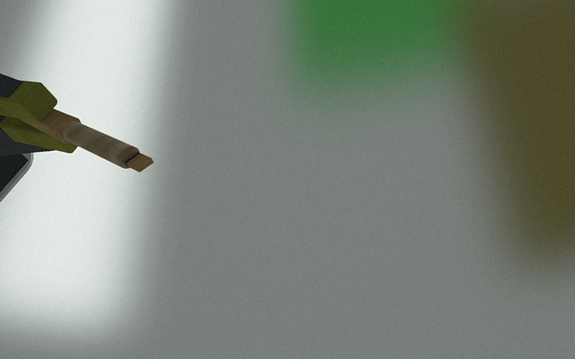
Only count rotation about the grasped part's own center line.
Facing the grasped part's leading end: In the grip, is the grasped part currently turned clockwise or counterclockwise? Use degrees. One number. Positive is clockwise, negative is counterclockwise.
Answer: 13.1
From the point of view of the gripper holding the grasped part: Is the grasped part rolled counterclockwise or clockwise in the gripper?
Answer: Counterclockwise
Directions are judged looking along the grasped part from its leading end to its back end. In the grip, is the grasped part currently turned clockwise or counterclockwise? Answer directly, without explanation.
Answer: Clockwise
